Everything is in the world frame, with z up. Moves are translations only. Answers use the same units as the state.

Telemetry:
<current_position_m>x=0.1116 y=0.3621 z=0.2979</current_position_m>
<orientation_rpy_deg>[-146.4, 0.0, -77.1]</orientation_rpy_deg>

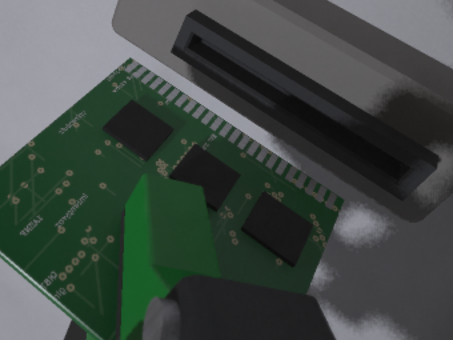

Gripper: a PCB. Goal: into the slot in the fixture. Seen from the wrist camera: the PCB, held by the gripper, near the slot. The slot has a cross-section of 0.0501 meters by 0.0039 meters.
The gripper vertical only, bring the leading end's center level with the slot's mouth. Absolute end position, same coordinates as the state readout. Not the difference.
x=0.1116 y=0.3621 z=0.2838

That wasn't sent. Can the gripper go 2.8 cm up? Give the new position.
x=0.1116 y=0.3621 z=0.3259
